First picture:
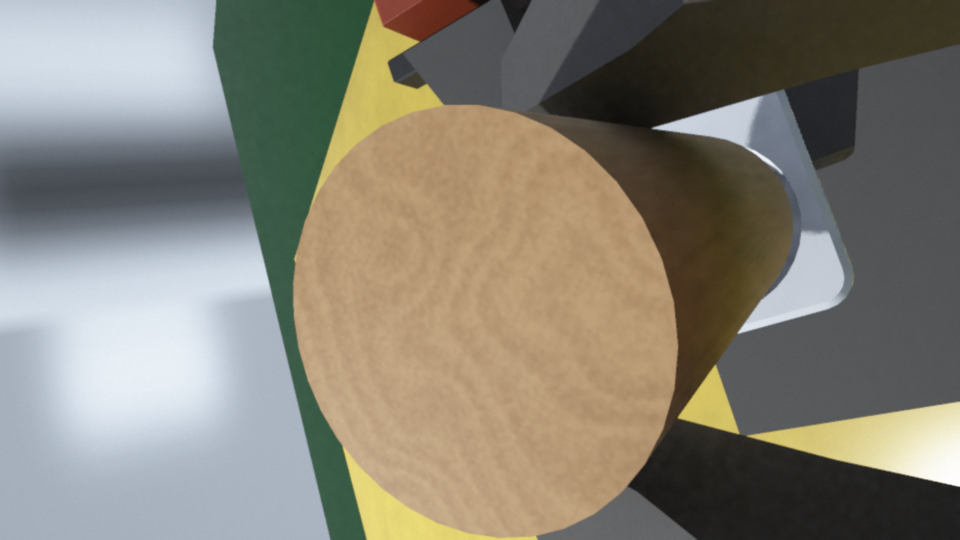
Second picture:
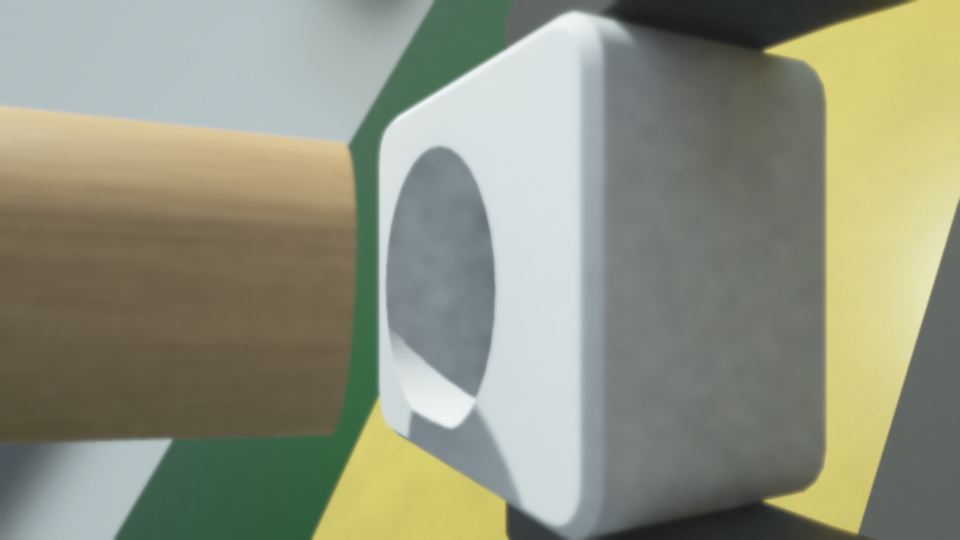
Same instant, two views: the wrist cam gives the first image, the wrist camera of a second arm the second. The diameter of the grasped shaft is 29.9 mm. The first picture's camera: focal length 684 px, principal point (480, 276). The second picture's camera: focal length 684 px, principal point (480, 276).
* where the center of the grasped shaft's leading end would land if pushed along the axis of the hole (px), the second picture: (428, 287)
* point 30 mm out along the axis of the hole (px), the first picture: (662, 218)
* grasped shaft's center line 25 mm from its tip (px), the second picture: (59, 277)
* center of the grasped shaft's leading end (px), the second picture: (333, 287)
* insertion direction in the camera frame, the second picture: [0.89, 0.00, 0.45]
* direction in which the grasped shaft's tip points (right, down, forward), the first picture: [0.48, -0.15, 0.86]
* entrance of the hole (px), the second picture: (430, 287)
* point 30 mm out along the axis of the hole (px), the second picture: (125, 289)
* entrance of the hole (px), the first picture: (705, 229)

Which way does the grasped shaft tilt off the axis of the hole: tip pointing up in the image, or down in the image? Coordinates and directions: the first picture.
up

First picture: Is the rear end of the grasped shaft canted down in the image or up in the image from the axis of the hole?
down
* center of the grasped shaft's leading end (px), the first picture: (693, 228)
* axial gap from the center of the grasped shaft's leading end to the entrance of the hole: 10.8 mm
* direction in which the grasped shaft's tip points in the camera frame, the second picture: [0.95, 0.04, 0.32]
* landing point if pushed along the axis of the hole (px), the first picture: (706, 231)
